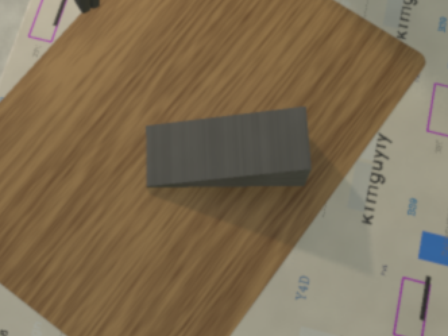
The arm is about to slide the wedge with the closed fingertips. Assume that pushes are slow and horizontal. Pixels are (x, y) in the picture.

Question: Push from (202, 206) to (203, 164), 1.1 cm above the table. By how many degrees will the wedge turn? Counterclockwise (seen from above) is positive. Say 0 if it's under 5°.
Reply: -18
